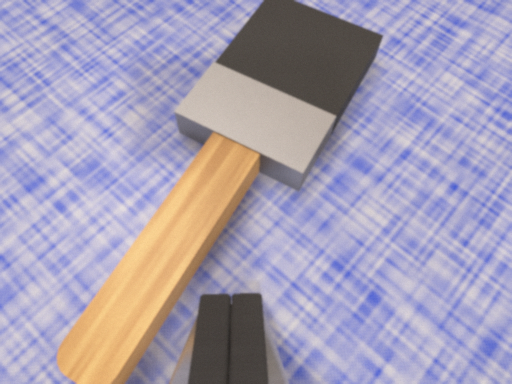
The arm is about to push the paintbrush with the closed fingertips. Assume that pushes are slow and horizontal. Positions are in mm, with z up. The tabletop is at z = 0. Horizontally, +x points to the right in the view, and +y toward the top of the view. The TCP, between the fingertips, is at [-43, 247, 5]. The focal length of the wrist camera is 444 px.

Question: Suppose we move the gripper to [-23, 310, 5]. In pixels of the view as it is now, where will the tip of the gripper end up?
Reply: [291, 130]

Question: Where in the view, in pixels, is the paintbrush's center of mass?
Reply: [247, 135]

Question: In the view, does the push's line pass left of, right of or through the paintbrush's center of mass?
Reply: Right of it

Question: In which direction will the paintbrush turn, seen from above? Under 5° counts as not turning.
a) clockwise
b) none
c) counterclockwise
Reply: c

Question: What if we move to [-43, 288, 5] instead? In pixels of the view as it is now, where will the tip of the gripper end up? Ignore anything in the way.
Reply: [234, 183]
